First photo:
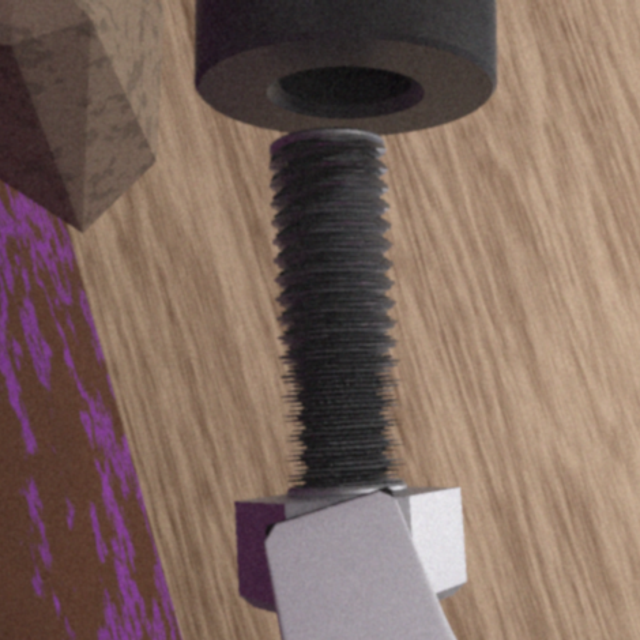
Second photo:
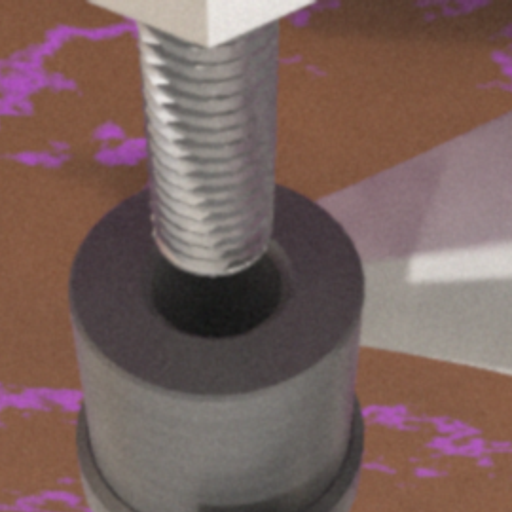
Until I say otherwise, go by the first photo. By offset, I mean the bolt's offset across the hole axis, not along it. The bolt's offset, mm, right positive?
-2 mm
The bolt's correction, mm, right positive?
2 mm
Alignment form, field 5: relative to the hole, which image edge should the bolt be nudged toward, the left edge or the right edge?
Right edge
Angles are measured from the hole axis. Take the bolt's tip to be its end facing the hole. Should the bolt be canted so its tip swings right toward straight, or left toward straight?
Right
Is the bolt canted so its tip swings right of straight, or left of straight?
Left
